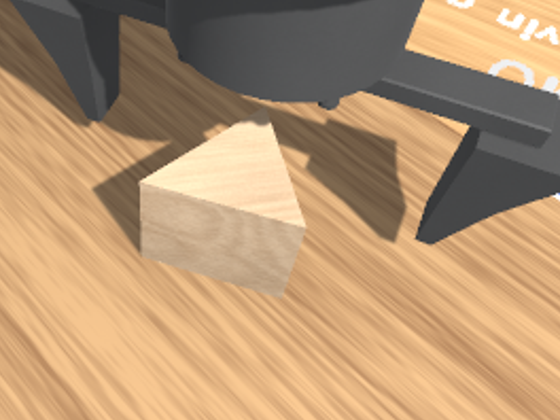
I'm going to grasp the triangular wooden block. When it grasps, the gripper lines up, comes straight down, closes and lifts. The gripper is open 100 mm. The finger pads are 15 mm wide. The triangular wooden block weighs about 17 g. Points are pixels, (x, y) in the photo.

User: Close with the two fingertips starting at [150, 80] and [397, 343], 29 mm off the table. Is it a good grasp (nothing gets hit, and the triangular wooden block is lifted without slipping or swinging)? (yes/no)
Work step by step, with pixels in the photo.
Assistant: Way in: clear.
The fingers overlap it by 8 mm from their tips.
Width at the pads: 34 mm
Once gripped, the pads press on it head-on.
Weight: about 17 g
Center of mass: [229, 210], 6 mm horizontally from the middle of where it's gripped
The pads can hold that.
Answer: yes
